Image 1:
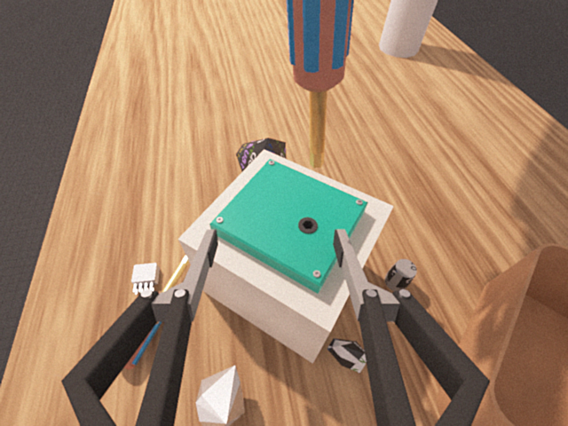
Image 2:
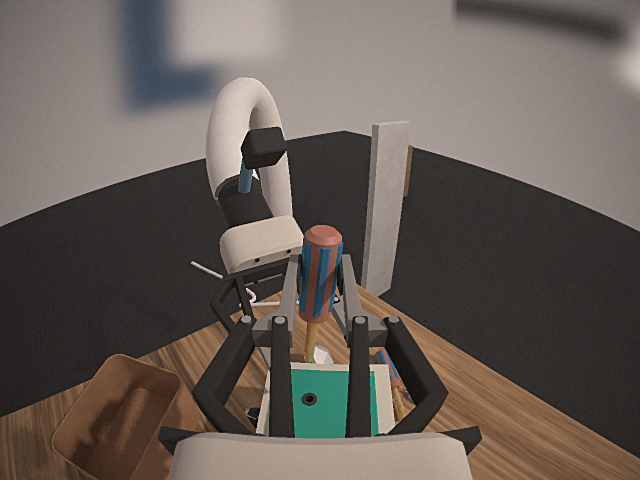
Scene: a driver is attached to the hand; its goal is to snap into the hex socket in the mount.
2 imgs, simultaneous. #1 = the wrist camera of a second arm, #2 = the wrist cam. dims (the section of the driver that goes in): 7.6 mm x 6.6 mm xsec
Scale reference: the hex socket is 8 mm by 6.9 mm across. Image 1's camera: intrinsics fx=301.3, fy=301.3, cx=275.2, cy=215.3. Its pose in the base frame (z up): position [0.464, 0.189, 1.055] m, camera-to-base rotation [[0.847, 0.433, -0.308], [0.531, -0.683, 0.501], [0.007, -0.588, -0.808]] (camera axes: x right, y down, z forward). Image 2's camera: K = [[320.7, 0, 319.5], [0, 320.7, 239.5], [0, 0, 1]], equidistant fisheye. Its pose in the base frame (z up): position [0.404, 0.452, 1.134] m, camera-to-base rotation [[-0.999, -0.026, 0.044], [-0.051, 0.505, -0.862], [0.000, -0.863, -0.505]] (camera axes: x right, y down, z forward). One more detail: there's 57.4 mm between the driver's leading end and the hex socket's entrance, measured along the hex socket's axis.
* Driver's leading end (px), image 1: [316, 164]
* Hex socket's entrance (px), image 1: [307, 224]
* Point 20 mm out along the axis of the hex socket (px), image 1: [310, 206]
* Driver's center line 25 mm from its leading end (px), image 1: [317, 124]
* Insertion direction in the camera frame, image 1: [-0.01, 0.59, 0.81]
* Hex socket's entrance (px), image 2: [309, 398]
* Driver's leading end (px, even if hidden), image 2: [308, 359]
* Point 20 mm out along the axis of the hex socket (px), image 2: [308, 386]
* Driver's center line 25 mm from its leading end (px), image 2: [311, 336]
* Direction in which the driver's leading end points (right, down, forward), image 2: [-0.10, 0.87, 0.49]
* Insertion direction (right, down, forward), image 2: [0.00, 0.86, 0.51]
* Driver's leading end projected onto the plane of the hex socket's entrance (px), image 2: [310, 398]
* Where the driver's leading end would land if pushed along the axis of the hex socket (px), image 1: [306, 224]
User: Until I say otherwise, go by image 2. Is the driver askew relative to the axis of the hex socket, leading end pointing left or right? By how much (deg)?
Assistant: Left, 6 degrees
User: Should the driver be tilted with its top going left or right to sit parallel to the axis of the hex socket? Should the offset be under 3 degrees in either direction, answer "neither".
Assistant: Left
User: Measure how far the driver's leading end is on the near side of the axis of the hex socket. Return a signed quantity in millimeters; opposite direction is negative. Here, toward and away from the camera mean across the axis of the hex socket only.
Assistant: -0.4
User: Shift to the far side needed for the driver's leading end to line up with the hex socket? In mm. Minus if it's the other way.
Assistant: -0.4
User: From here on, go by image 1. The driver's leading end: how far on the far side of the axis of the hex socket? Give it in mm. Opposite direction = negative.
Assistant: -0.2
